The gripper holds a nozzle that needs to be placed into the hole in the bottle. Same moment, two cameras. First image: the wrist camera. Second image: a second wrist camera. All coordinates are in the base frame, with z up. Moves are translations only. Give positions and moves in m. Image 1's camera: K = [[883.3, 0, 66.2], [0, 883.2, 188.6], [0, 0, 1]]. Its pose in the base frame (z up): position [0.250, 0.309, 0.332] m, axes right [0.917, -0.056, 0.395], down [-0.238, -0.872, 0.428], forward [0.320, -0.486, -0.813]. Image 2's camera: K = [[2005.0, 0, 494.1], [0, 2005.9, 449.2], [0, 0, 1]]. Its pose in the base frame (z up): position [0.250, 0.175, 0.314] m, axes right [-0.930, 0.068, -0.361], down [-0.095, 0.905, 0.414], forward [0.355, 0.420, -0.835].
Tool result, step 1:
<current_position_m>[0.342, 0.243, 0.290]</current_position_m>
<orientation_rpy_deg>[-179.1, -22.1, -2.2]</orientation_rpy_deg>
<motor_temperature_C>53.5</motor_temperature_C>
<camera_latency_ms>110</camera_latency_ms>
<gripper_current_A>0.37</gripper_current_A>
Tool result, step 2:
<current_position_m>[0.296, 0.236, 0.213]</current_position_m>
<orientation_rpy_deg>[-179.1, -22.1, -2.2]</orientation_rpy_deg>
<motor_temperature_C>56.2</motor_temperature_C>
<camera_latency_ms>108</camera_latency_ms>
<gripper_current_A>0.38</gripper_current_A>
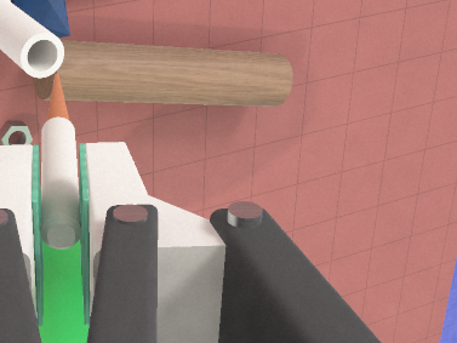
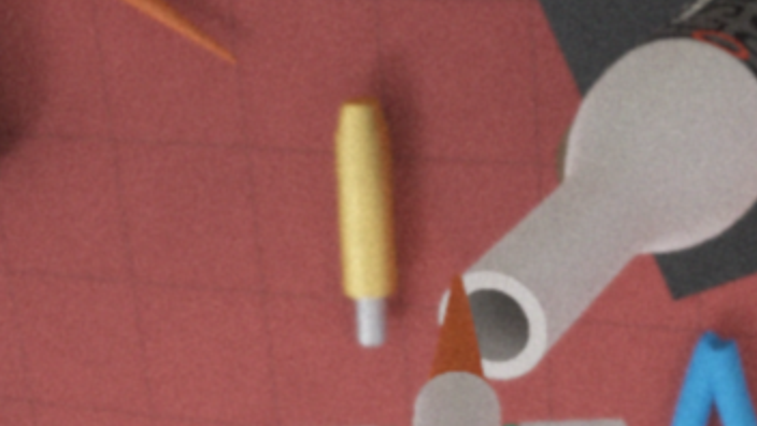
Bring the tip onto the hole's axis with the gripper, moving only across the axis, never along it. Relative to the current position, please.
[-0.002, 0.005, 0.000]

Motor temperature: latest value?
56.2 C
